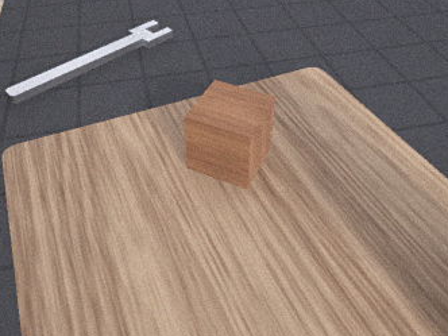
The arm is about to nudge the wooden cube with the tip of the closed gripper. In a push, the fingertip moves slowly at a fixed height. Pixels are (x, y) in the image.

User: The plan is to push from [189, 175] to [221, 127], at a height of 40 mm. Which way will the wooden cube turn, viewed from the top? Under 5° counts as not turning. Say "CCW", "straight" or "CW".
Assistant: straight
